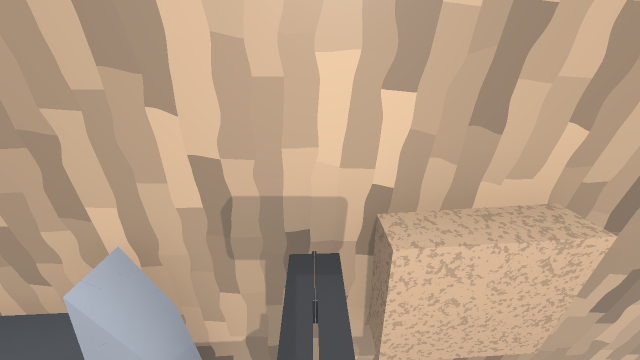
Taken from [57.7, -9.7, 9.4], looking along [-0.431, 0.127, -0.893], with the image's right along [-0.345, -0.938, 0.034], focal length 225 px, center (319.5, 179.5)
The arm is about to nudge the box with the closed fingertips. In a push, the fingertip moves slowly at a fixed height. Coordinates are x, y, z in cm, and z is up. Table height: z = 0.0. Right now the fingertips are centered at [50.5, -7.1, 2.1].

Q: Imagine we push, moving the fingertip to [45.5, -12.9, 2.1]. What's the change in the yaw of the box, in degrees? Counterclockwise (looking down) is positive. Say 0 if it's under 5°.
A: 0

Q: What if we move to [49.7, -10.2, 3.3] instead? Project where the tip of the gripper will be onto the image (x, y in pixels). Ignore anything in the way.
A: [396, 277]
